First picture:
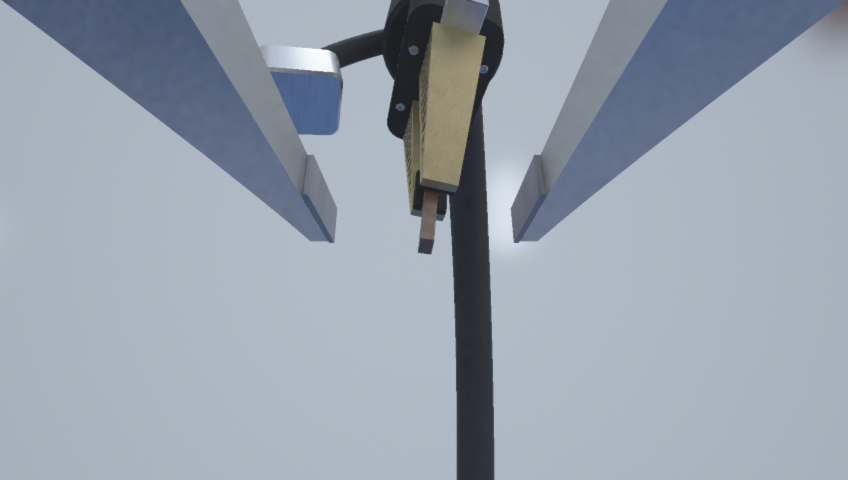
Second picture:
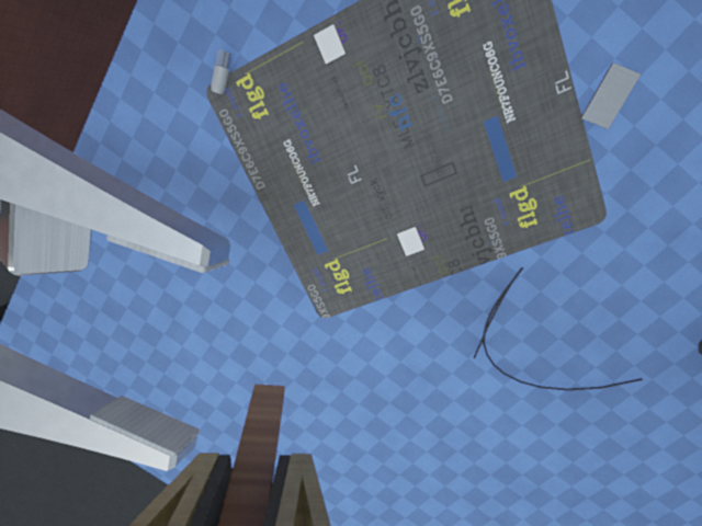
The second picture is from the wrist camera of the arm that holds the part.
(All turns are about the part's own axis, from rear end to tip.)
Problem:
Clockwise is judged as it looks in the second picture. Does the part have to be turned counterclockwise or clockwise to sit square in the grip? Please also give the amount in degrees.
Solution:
counterclockwise, 8°

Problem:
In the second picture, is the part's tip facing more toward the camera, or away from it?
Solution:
away

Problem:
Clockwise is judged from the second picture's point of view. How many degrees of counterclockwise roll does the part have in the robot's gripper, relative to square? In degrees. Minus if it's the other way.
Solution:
-8

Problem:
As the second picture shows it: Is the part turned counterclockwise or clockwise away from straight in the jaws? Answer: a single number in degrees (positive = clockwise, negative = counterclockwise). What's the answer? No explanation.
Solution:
8

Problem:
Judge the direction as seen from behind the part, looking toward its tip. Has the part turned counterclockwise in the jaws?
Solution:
no
